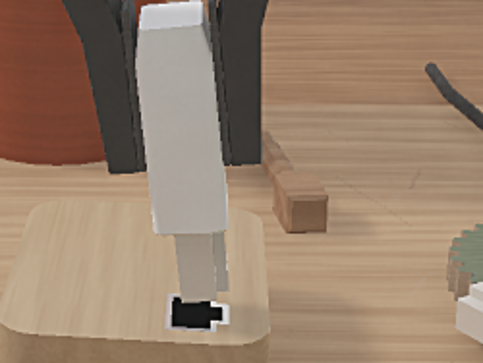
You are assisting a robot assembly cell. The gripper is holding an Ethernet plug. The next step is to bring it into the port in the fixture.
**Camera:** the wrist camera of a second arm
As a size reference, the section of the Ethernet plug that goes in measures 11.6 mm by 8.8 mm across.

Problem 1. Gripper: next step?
Swing the Ethernet plug's tail end 7 degrees right, pivoting on its lower end. Shift the Ethernet plug 1.5 mm left. Then slide it straight in.

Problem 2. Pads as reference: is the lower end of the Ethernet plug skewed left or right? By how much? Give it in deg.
0 degrees

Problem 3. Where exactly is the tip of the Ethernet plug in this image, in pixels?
(199, 287)

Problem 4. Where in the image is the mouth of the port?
(191, 312)

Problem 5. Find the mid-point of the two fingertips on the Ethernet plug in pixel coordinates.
(185, 153)

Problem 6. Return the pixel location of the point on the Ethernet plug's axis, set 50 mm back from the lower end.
(172, 33)

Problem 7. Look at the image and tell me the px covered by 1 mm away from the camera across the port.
2.5

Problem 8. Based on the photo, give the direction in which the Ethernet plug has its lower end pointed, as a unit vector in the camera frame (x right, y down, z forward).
[0.13, 0.95, 0.27]

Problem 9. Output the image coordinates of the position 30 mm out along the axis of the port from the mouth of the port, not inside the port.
(194, 163)

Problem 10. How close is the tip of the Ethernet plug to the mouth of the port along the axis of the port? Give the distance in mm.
5.3 mm

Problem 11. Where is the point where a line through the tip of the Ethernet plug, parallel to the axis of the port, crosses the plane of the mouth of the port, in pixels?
(199, 313)

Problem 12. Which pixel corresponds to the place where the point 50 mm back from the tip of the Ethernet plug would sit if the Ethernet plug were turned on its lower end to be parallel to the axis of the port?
(205, 30)
